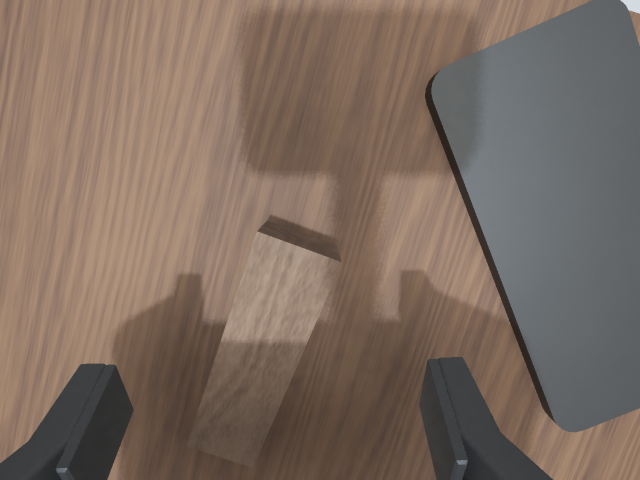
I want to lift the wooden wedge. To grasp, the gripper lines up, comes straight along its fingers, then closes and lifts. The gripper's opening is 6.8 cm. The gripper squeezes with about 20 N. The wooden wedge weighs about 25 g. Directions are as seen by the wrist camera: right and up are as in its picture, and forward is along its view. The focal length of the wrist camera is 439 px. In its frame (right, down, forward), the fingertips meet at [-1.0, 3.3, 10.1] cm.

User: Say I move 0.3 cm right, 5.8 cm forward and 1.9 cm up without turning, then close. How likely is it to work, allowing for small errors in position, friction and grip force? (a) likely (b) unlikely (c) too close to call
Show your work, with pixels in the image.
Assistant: Open fingertips: [204, 280] and [392, 277]
Their height above the table: 0.5 cm
Way in: clear.
The fingers overlap it by 2.1 cm from their tips.
Width at the pads: 3.7 cm
Once gripped, the pads press on it head-on.
Weight: about 25 g
Center of mass: [268, 326]
The pads can hold that.
Answer: a
